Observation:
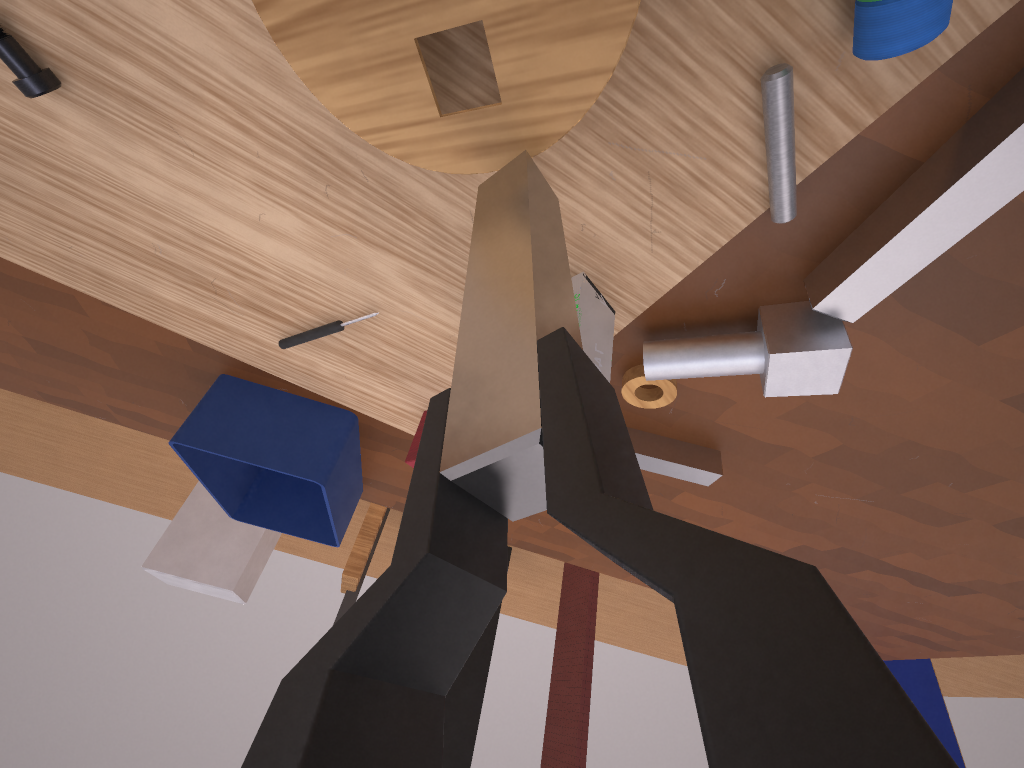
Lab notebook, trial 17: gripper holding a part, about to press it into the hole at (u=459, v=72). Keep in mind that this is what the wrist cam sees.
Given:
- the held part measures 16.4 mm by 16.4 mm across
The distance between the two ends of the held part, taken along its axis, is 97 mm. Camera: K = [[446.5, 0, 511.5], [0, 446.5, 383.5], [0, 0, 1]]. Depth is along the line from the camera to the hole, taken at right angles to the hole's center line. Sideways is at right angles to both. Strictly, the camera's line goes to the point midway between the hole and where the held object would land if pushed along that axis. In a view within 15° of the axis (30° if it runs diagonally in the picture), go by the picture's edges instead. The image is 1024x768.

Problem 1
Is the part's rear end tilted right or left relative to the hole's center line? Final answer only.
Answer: right

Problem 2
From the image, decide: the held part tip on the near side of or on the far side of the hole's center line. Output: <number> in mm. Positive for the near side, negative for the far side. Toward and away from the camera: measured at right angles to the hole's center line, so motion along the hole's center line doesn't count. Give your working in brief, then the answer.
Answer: Tip at [518, 190], hole at [459, 72]
Gap along the axis ≈ 10.5 mm
Pushed straight in, it lands at [525, 172]
Its miss has a component of 46.8 px to the far side
Scale that way ≈ 3.55 px/mm
Offset = 46.8 / 3.55 = 13.2 mm
So: -13.2

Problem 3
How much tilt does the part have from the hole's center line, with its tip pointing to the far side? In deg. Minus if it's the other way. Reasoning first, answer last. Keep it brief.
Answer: Tip at [518, 190]
50 mm back along its center line: [520, 290]
If it were straight, that would be at [477, 308]
The difference has a component of 33.4 px to the near side
At about 3.52 px/mm, that's 33.4 / 3.52 = 9.5 mm
Its rear end leans asin(9.5 / 50) = 11° that way, so its tip points to the far side
So: 11

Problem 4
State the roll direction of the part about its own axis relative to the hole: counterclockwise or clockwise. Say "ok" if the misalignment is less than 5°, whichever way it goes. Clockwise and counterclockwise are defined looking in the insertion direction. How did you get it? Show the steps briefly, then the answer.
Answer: Across its tip, its midline runs from [499, 205] to [539, 176]
Matched to the hole, that would run from [495, 196] to [542, 185]
So it's rolled about 22° counterclockwise
So: counterclockwise
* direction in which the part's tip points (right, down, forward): [0.00, -0.72, 0.70]
